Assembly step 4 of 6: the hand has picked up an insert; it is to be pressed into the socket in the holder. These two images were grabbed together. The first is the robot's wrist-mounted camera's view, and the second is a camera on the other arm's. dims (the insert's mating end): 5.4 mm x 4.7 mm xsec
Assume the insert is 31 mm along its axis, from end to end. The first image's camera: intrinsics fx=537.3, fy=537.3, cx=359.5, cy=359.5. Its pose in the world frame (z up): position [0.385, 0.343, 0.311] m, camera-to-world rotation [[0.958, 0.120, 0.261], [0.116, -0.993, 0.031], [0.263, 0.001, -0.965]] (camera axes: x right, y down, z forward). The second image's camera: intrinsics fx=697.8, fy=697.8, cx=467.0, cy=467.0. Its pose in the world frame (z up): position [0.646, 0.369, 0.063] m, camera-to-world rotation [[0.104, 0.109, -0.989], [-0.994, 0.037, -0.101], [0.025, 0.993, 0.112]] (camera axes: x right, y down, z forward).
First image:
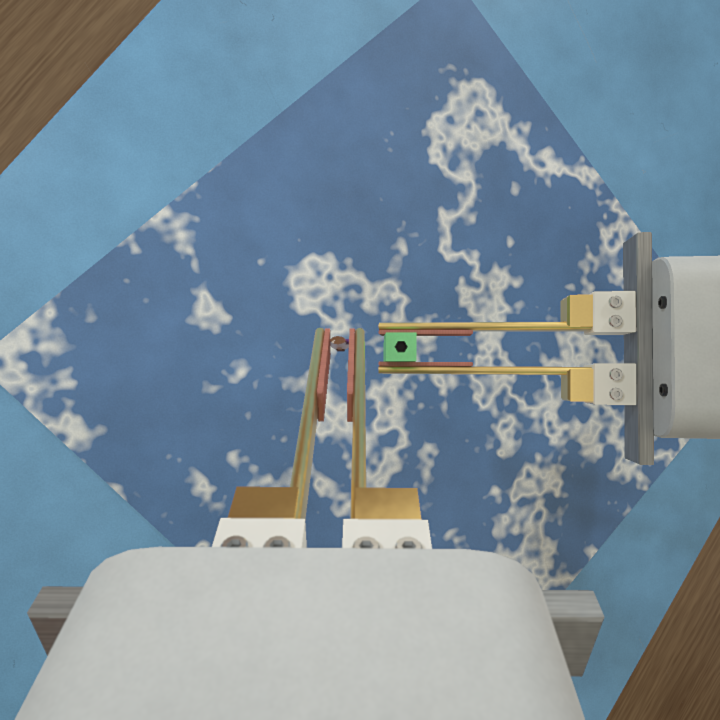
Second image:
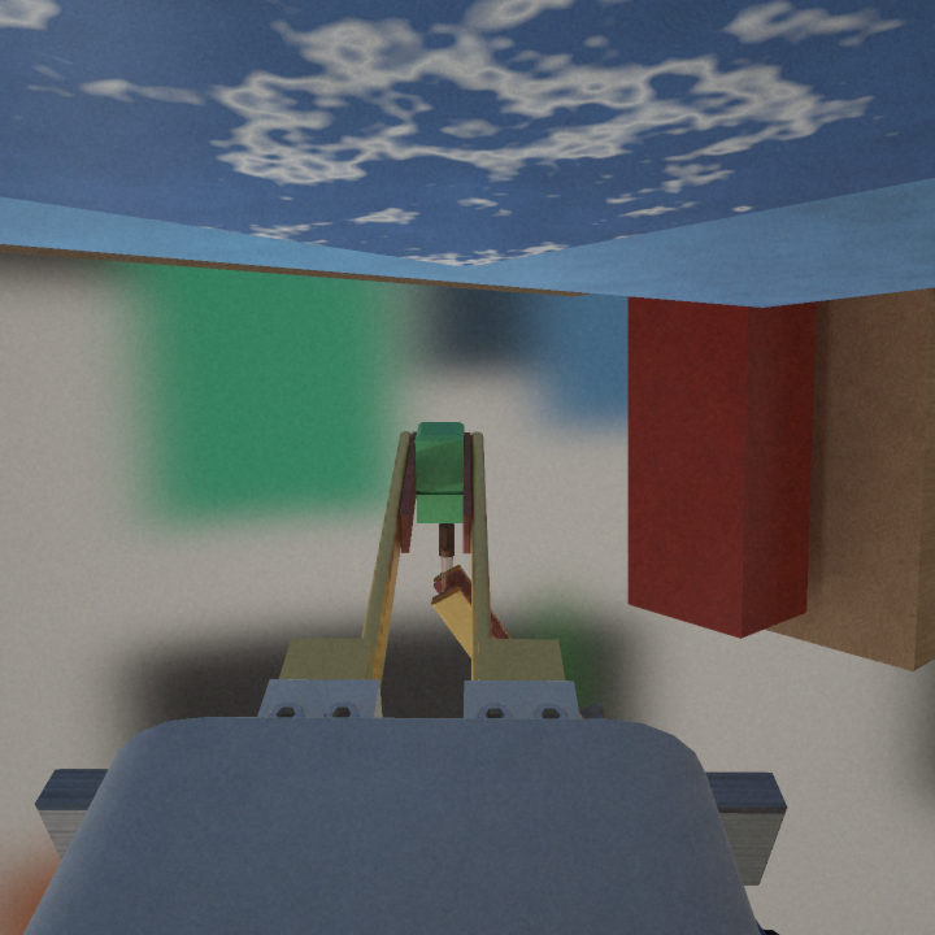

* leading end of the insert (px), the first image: [340, 345]
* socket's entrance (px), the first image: [401, 346]
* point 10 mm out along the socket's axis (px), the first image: [403, 345]
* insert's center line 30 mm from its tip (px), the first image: [337, 340]
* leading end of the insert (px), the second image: [446, 525]
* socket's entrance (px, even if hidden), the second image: [441, 512]
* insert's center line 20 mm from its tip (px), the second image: [446, 580]
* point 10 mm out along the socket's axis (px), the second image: [441, 545]
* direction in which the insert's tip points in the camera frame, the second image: [0.01, -0.93, -0.37]
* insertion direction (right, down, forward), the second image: [0.01, -0.93, -0.37]
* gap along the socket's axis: 16.1 mm
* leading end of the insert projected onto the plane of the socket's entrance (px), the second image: [446, 477]
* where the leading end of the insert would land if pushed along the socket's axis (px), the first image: [342, 347]
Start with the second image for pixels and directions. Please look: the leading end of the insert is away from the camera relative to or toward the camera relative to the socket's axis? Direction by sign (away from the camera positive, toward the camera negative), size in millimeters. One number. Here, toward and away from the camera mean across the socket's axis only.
24.9
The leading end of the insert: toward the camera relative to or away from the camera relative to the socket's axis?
away
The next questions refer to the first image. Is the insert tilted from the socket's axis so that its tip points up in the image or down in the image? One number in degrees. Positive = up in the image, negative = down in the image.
0
